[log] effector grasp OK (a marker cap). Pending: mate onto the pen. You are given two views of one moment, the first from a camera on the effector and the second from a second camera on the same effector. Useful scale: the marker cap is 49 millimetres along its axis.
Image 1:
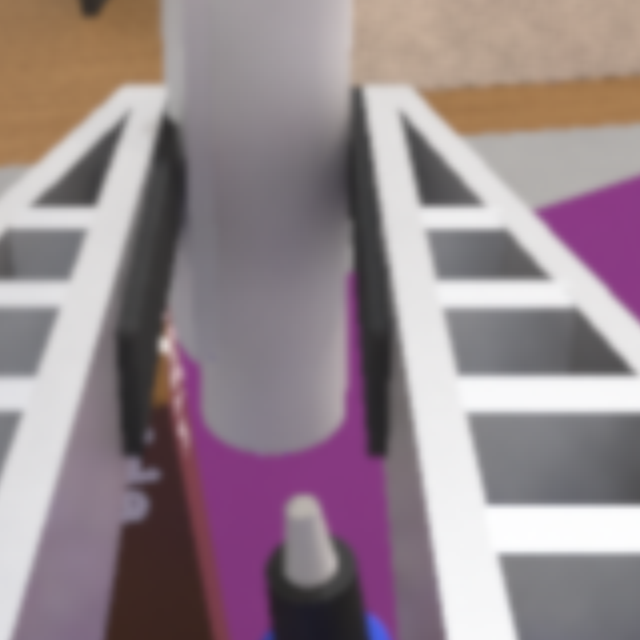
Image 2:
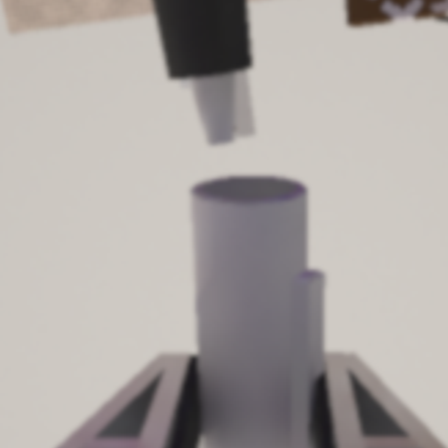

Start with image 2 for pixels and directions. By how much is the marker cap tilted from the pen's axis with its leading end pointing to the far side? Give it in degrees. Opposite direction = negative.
-0.7

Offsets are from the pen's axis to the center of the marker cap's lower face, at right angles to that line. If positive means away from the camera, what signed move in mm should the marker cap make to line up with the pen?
-6.4 mm

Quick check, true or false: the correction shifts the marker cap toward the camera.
True

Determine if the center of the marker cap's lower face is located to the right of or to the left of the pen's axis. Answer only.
Right

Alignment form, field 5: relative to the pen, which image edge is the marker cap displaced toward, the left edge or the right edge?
Right edge

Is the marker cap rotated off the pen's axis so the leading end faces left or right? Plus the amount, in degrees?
6.7° right

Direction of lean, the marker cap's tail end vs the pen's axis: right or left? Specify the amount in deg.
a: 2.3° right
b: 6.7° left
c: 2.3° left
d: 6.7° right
b
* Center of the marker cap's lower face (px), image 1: (273, 409)
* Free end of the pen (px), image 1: (301, 506)
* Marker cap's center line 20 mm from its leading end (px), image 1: (272, 236)
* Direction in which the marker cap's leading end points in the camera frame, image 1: [0.00, 0.92, 0.38]
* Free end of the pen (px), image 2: (221, 142)
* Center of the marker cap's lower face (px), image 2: (249, 187)
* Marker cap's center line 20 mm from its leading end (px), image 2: (252, 338)
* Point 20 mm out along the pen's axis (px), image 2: (245, 307)
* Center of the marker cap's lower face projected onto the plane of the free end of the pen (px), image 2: (241, 130)
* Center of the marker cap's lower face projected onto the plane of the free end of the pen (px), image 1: (281, 464)

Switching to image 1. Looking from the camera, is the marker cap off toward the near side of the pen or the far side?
Far side

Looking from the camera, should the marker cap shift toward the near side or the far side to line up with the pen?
Near side
